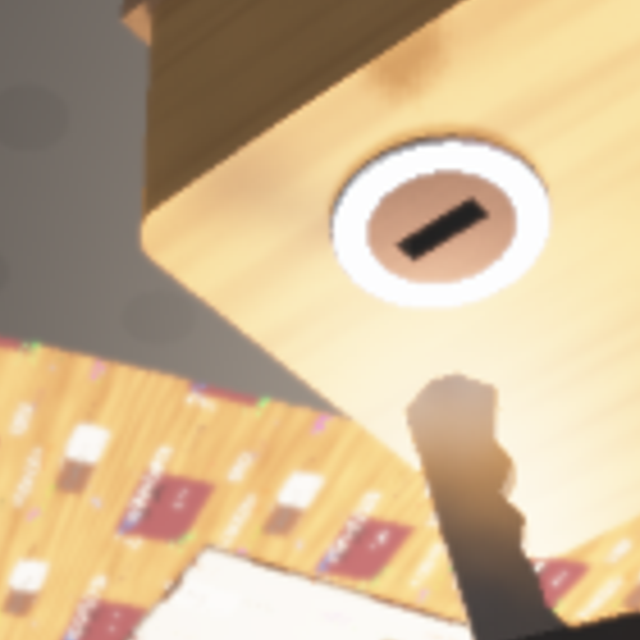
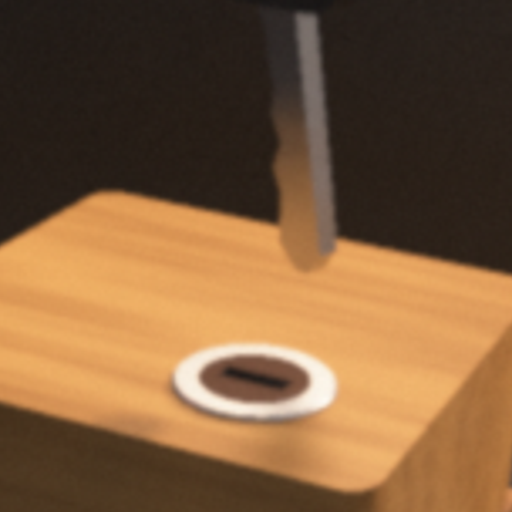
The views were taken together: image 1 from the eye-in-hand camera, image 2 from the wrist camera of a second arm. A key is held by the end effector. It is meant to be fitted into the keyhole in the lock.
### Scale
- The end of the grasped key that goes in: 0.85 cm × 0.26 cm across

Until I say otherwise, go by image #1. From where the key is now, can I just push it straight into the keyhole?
No. Tilt the key's tail end 6 degrees left and 6 degrees farther from the camera, pivoting on its tip. Twist it 29 degrees counterclockwise, as seen from its tail end. Move the key 2.1 mm right and 6.1 mm closer to the camera. Then guide it straight in.
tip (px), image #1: (445, 386)
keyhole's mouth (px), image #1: (442, 229)
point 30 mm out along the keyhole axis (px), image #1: (486, 475)
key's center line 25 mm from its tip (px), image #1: (512, 588)
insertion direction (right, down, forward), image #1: [-0.15, -0.79, 0.59]
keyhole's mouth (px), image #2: (255, 378)
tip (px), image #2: (309, 269)
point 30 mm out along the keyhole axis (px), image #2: (264, 145)
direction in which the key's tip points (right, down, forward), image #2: [0.08, 0.85, 0.51]
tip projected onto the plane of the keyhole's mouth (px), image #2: (303, 373)
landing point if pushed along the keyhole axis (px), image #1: (428, 279)

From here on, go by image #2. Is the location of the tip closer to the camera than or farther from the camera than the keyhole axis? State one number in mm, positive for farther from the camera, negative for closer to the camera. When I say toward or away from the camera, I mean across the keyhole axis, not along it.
2.2

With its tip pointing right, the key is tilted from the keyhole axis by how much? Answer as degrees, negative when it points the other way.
9

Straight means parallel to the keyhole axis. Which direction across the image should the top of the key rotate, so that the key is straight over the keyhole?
Right
